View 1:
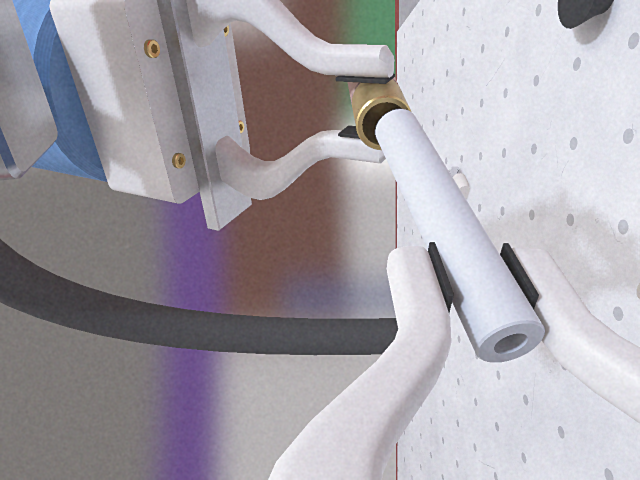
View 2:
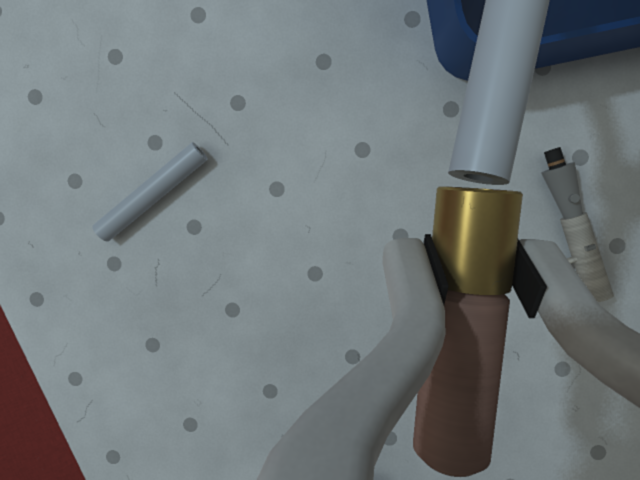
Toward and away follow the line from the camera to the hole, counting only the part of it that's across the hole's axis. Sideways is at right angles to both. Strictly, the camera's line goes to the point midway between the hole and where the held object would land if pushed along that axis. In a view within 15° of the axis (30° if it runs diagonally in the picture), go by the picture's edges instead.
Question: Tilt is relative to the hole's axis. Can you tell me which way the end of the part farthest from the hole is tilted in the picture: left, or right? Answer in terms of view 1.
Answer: Right

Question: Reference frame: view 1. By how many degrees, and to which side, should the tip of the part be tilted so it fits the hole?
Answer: 4° to the right

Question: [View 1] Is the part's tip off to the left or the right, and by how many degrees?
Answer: The left, 4°

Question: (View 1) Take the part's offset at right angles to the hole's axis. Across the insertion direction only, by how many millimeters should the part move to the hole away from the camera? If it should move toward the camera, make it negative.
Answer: -1 mm

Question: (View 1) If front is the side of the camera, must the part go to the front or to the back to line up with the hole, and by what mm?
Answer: To the front, 1 mm.

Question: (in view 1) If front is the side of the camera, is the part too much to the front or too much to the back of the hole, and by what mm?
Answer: Too much to the back, 1 mm.

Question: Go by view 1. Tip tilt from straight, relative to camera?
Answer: 11° toward the camera.

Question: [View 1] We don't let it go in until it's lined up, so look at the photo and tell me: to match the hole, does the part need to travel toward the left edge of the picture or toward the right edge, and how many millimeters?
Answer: Toward the left edge, 2 mm

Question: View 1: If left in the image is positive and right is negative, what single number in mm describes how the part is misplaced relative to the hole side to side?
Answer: -2 mm
